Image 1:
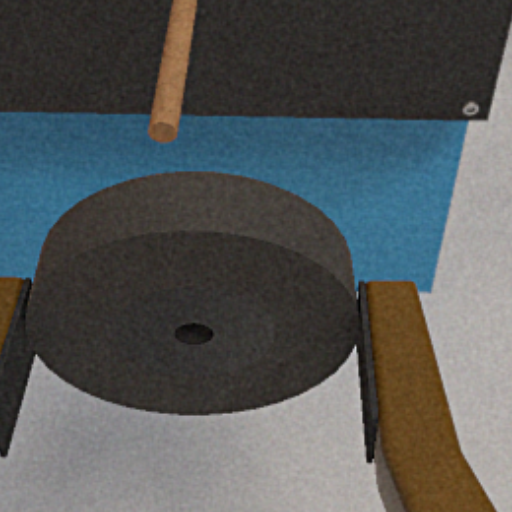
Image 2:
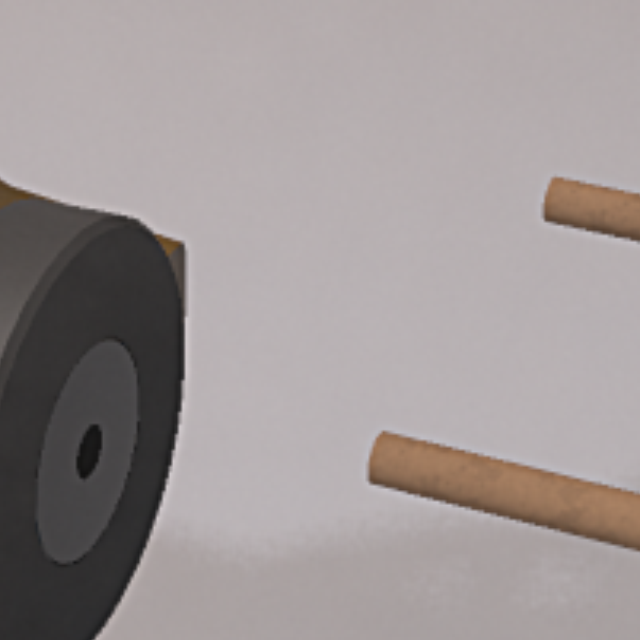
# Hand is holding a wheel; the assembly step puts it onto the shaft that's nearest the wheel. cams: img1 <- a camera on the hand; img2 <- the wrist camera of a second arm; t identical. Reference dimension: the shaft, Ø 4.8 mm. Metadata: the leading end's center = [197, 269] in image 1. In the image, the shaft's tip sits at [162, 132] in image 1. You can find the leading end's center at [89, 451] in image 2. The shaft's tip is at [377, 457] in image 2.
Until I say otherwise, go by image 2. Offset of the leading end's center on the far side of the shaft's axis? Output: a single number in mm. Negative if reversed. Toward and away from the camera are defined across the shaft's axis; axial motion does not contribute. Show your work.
Image 2: leading end at [89, 451], shaft at [377, 457]
Image 1: leading end at [197, 269], shaft at [162, 132]
Let g be the gap along the axis, d the offset away from image 2's camera, and s the offset downward in image 2
s ≈ 5.7 mm
In image 2 it looks 24.8 mm out along the axis: 0.95 g - 0.31 d = 24.8
In image 1 it looks 17.5 mm out along the axis: 0.74 g + 0.53 d + 0.41 s = 17.5
Solving: g = 24.3 mm, d = -5.4 mm
So: -5.4
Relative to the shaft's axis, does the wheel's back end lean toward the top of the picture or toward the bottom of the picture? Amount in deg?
2° down
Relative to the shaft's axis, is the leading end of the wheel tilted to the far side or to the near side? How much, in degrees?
2° to the far side
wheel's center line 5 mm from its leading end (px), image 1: [195, 303]
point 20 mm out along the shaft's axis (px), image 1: [144, 238]
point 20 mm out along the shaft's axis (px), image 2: [173, 406]
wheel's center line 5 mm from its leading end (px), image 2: [38, 440]
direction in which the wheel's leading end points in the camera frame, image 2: [0.95, 0.19, -0.25]
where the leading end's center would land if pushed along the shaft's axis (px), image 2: [342, 516]
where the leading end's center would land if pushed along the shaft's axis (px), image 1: [210, 136]
